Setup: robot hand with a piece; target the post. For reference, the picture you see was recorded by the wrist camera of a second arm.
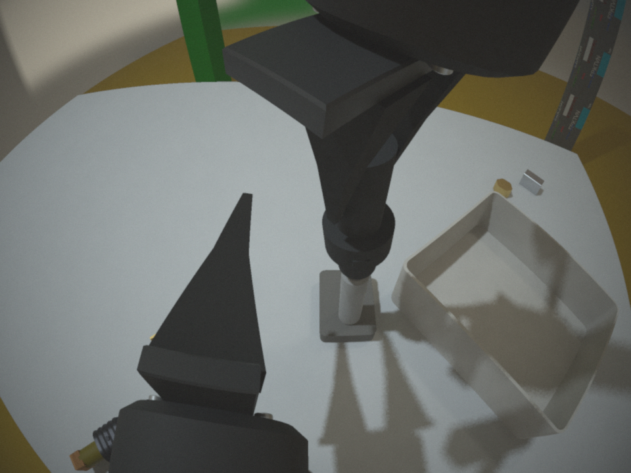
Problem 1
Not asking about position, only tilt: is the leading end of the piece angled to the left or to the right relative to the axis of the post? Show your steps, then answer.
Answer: Leading end at (357, 262)
50 mm back along its center line: (359, 205)
If it were straight, that would be at (365, 200)
The difference has a component of 5.3 px to the left
At about 2.27 px/mm, that's 5.3 / 2.27 = 2.3 mm
Its rear end leans asin(2.3 / 50) = 3° that way, so its leading end points to the right
Final answer: right
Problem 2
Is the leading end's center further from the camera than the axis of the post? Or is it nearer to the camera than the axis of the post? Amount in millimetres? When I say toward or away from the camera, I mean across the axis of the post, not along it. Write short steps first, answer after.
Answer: Leading end at (357, 262), post at (355, 271)
Gap along the axis ≈ 9.7 mm
Pushed straight on, it lands at (356, 271)
Its miss has a component of 0.2 px further from the camera
Scale that way ≈ 1.41 px/mm
Offset = 0.2 / 1.41 = 0.1 mm
Final answer: 0.1 mm further
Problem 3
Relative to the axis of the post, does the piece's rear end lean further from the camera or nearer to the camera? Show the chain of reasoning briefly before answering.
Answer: If it were straight, the piece would be seen about 34° from end-on
It's seen about 30° from end-on
Its rear end leans 34 - 30 = 4° nearer to the camera, so its leading end points further from the camera
Final answer: nearer
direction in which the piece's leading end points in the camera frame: [0.11, 0.57, 0.82]
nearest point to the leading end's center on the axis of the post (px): (357, 262)
